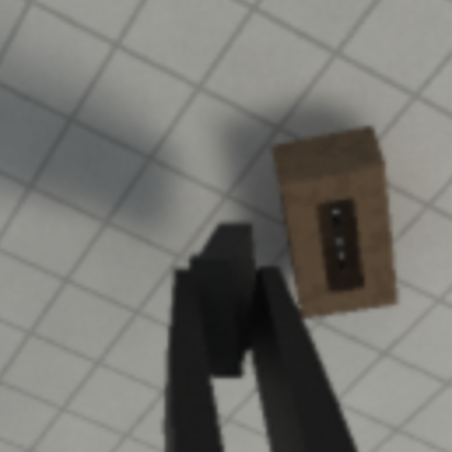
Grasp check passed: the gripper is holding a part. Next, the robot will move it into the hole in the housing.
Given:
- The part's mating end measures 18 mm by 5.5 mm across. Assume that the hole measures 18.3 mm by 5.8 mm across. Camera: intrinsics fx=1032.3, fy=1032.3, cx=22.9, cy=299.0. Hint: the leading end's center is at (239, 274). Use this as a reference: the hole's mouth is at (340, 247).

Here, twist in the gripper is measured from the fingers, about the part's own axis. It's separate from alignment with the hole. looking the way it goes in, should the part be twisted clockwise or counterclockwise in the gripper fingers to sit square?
clockwise
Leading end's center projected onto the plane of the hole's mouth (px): (238, 261)
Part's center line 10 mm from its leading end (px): (225, 300)
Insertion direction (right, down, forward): [0.09, -0.63, 0.77]

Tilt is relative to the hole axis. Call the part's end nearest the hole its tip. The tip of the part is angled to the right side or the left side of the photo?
It is angled to the right side.

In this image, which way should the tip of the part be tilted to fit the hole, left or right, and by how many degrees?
Left, 13 degrees
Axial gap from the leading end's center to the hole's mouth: 3.4 mm
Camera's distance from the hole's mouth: 17.3 cm

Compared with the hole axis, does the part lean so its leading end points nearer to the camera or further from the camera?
Further

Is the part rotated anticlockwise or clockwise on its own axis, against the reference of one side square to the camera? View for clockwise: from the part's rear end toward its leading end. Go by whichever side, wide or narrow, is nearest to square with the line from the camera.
Anticlockwise
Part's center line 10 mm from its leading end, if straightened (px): (244, 313)

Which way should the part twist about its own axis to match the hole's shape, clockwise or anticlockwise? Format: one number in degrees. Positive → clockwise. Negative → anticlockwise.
-3

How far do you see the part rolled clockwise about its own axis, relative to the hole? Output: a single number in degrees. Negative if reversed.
3
